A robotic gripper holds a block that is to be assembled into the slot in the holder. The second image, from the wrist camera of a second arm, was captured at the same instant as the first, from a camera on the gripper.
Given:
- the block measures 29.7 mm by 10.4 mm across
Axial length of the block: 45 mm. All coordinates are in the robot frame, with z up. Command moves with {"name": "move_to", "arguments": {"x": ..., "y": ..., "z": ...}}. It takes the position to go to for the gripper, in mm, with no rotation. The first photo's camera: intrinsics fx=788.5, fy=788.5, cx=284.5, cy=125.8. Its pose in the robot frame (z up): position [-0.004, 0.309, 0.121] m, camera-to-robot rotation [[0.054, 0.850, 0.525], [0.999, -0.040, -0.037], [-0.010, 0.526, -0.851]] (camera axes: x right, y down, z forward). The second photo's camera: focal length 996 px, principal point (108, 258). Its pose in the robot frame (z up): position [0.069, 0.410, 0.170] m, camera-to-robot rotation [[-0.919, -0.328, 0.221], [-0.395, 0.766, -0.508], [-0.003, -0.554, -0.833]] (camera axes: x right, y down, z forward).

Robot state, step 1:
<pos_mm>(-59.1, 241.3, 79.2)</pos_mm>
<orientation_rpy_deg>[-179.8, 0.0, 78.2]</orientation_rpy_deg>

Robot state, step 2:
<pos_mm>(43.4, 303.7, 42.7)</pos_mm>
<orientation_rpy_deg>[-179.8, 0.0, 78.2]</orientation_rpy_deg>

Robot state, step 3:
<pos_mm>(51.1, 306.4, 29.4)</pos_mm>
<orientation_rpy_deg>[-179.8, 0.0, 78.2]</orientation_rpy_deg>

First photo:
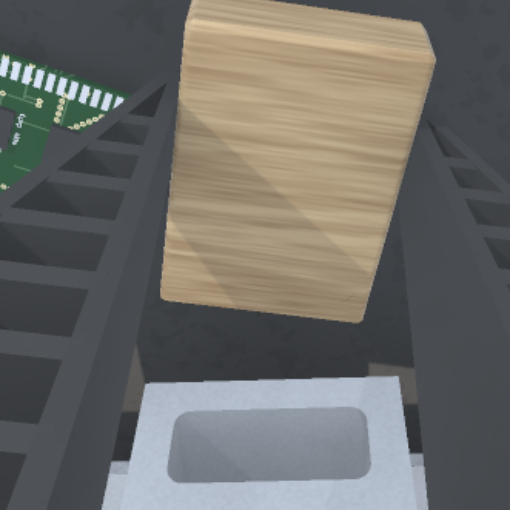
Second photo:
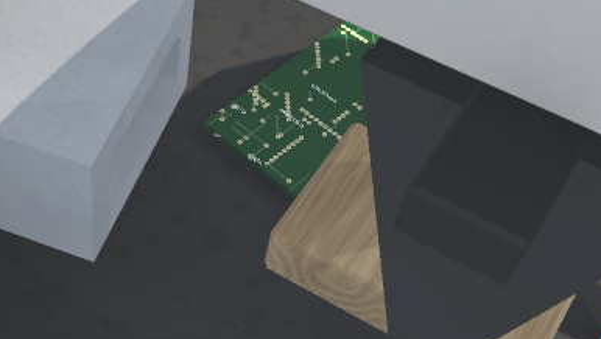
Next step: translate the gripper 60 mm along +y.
{"name": "move_to", "arguments": {"x": 51.1, "y": 366.4, "z": 29.4}}
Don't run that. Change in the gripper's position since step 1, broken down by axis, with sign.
(110.2, 65.1, -49.8)
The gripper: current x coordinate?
51.1 mm
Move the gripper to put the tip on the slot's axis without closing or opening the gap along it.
{"name": "move_to", "arguments": {"x": 51.1, "y": 305.6, "z": 33.1}}
